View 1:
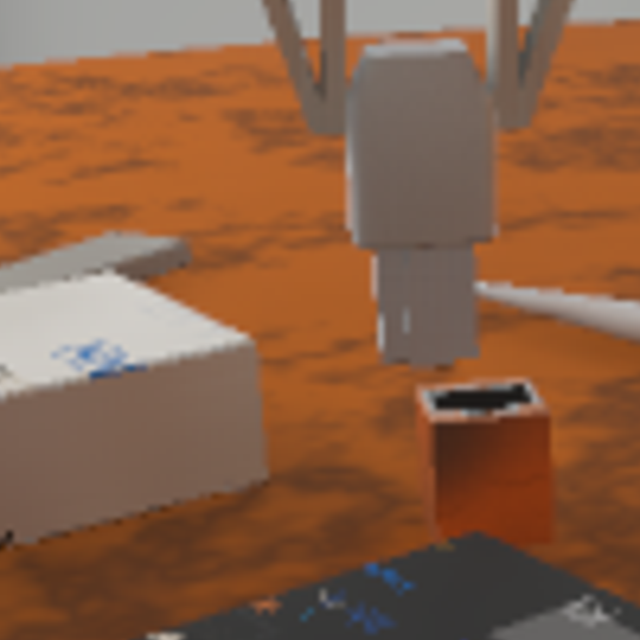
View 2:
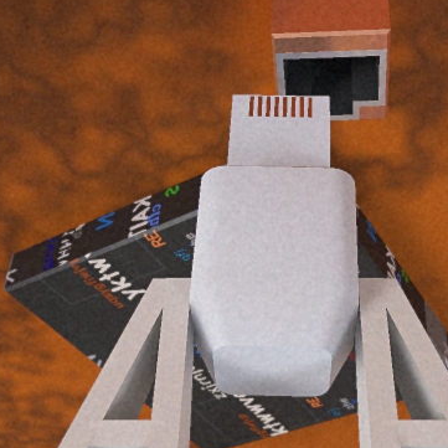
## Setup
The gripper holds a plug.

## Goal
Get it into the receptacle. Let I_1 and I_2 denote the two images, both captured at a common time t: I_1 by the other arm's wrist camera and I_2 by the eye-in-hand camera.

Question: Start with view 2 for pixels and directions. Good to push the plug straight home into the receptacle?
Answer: No. Tilt the plug's rear end 2.4 degrees towards the camera, pivoting on its leading end. Turn it 3.8 degrees counterclockwise, as seen from its rear end. Move the plug 6.3 mm right. Then guide it straight in.
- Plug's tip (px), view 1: (428, 353)
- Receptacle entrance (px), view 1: (481, 397)
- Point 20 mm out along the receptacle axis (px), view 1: (474, 238)
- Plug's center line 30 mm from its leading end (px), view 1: (417, 109)
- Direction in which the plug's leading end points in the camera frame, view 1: [0.01, 0.92, 0.39]
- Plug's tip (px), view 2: (281, 115)
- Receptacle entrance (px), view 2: (331, 80)
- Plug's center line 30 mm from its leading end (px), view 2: (274, 312)
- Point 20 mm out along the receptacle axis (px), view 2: (333, 191)
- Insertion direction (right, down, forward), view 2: [0.03, -0.78, 0.62]
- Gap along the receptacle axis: 6.3 mm
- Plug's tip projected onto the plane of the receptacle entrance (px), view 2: (282, 82)
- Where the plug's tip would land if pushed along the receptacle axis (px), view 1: (430, 402)
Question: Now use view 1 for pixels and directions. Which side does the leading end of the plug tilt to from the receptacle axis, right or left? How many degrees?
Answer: Left, 0.2 degrees
